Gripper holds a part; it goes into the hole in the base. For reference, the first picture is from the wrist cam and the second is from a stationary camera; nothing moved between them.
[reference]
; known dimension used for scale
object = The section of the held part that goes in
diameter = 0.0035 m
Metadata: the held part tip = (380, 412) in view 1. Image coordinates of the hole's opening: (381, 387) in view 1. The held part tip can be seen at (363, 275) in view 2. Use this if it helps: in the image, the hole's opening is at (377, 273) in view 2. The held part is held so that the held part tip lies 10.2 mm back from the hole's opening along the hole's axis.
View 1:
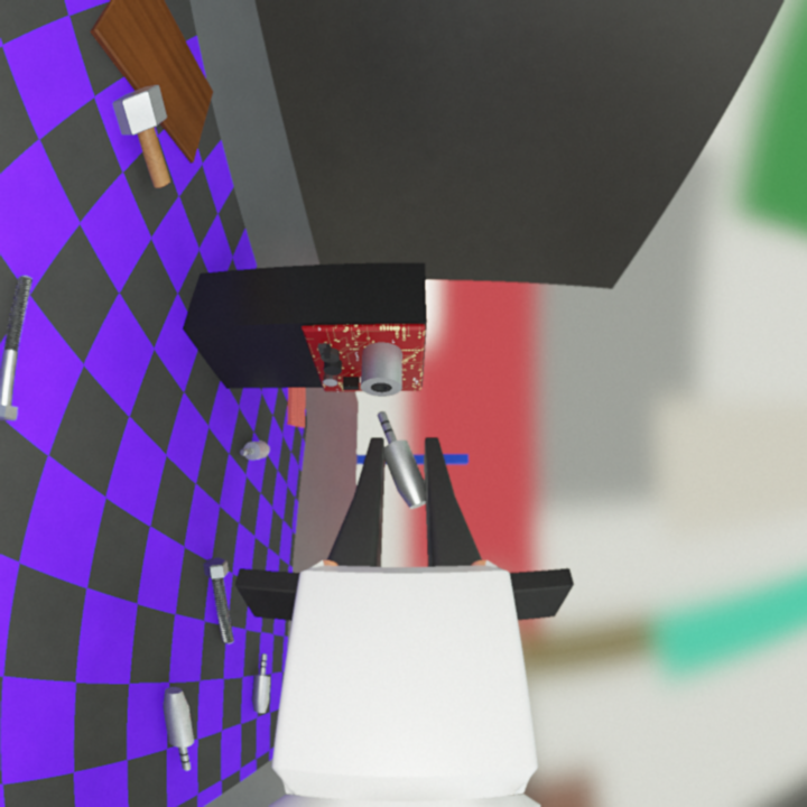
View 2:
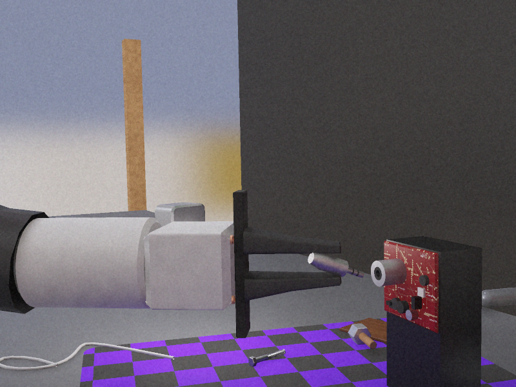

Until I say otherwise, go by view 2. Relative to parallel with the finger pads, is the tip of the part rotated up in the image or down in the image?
down
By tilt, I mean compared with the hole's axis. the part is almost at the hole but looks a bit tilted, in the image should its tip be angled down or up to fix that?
its tip should be angled up.
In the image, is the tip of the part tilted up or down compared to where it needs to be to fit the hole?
down
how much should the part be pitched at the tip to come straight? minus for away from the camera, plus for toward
+4.8°
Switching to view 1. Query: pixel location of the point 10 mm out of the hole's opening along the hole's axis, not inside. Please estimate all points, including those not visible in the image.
(380, 412)
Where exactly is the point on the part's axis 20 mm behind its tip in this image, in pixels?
(400, 461)
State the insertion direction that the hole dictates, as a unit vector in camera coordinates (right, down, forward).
[0.00, -0.91, 0.42]
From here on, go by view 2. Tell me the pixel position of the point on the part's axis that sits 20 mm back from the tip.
(335, 265)
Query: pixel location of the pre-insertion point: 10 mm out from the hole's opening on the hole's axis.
(363, 275)
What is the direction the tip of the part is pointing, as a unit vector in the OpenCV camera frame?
[0.88, 0.32, 0.36]
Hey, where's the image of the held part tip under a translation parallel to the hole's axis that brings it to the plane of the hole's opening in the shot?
(377, 273)
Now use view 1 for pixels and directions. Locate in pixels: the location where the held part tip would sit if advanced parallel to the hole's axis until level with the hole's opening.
(381, 387)
